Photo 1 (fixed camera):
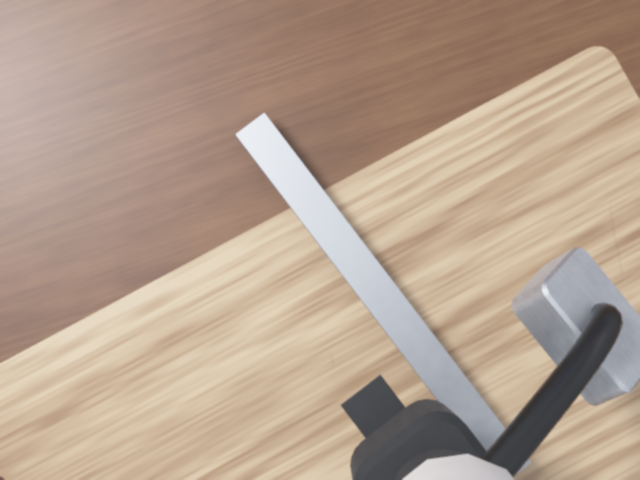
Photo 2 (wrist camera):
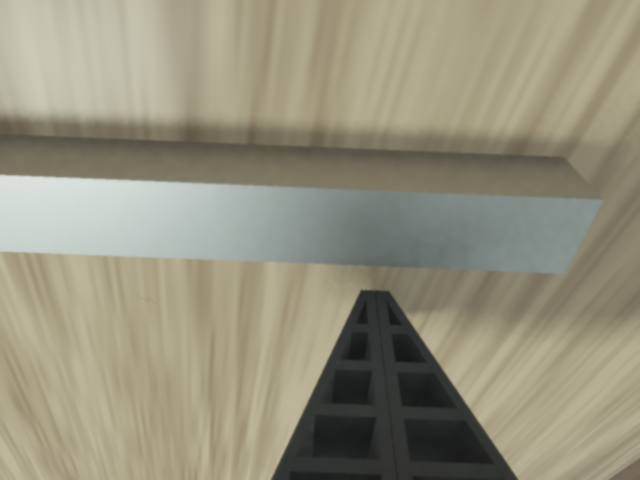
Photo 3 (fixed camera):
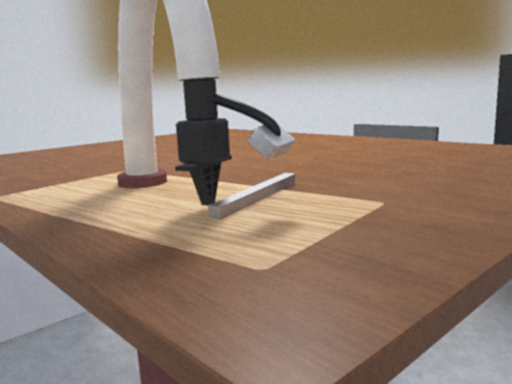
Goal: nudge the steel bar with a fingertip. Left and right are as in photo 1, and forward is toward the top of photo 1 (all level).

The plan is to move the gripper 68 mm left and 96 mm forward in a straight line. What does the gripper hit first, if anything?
Nothing
